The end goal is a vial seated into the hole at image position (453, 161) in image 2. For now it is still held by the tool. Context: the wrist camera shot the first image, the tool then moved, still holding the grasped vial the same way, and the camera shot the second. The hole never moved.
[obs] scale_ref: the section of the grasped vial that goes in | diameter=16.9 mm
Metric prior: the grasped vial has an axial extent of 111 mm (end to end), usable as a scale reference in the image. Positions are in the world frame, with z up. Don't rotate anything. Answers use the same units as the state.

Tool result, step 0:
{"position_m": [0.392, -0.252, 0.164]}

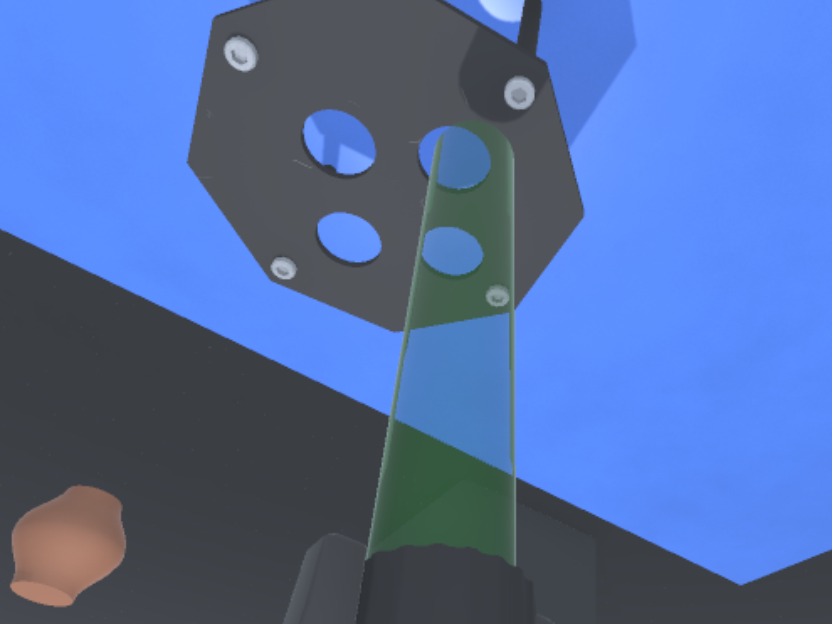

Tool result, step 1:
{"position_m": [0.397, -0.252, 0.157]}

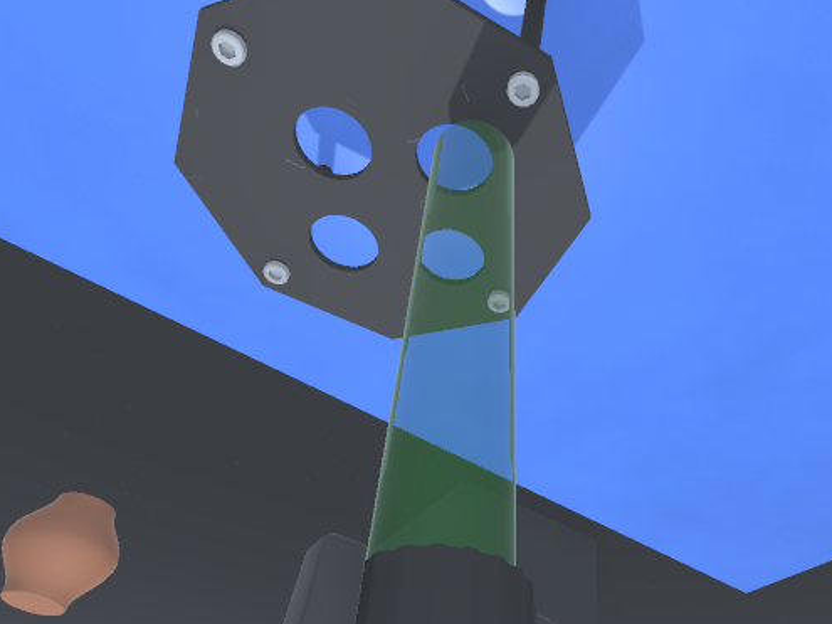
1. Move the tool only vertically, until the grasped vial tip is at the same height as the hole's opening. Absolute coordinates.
[0.397, -0.252, 0.148]

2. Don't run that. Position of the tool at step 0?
[0.392, -0.252, 0.164]
